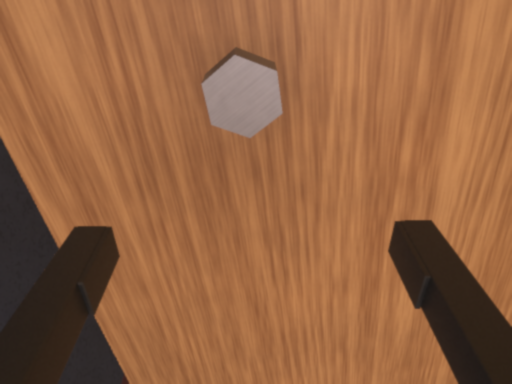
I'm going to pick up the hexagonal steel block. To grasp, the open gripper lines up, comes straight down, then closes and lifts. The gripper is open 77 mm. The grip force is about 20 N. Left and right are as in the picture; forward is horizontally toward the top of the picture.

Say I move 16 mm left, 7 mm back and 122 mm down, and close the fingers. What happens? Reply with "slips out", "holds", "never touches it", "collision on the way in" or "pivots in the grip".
holds
